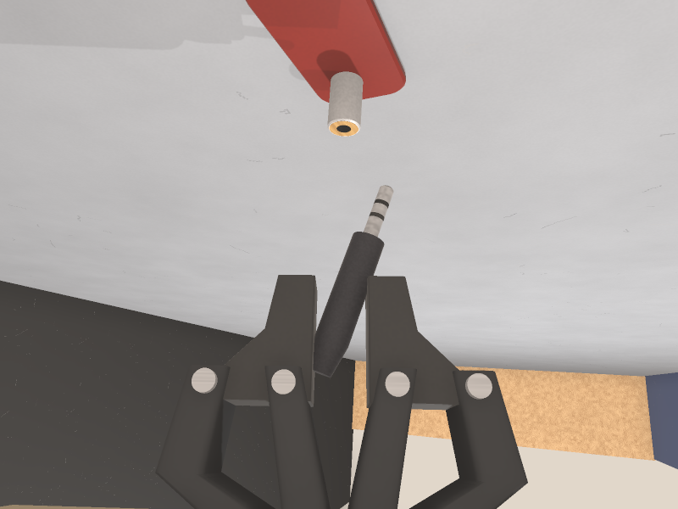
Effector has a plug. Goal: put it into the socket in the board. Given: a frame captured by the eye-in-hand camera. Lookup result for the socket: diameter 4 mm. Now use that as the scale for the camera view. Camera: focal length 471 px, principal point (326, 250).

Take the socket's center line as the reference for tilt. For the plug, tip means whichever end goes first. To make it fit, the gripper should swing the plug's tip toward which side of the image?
Left
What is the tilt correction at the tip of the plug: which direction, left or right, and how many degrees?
Left, 16°
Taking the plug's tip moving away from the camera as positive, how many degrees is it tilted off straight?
5°
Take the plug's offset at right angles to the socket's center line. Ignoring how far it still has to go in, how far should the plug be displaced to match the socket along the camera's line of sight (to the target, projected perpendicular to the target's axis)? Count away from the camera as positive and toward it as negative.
+12.6 mm
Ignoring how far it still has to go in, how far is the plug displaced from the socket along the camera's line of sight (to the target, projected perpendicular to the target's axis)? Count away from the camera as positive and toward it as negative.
-12.6 mm
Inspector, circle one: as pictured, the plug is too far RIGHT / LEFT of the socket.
Right
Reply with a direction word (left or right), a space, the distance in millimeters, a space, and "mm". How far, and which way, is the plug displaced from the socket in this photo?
right 11.9 mm
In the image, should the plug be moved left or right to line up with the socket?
Left
